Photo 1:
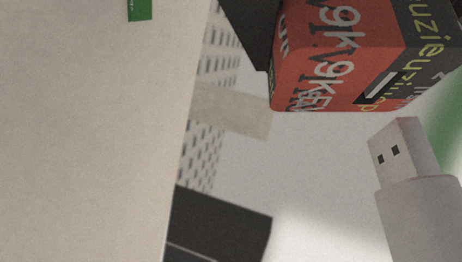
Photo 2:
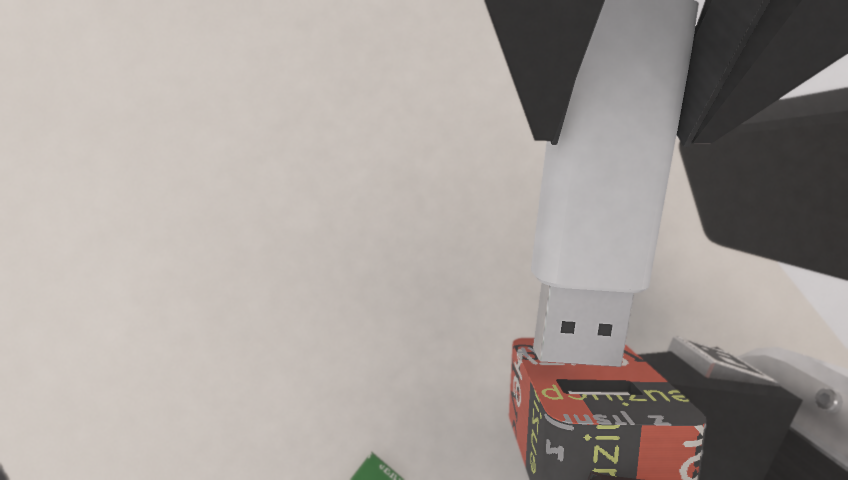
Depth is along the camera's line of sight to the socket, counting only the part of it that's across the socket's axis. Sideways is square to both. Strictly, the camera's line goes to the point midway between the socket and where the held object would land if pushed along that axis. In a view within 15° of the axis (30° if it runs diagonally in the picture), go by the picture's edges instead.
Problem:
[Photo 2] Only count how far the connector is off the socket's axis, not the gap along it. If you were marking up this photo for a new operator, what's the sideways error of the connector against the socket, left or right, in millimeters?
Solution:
Left, 3.5 mm
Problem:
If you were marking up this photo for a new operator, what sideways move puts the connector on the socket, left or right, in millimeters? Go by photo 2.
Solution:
Right, 3.5 mm
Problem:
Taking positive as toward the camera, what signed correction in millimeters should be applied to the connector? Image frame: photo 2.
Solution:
-5.9 mm
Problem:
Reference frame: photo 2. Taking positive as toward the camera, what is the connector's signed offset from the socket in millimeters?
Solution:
+5.9 mm
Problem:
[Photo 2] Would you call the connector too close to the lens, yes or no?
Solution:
Yes
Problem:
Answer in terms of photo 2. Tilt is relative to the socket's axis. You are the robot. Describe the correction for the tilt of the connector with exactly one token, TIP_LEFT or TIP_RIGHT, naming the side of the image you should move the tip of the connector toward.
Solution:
TIP_RIGHT
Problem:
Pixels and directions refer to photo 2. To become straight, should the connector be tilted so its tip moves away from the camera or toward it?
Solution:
It should be tilted so its tip moves toward the camera.
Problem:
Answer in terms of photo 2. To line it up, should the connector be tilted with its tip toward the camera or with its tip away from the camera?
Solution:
Tilt it 1.5° with its tip toward the camera.
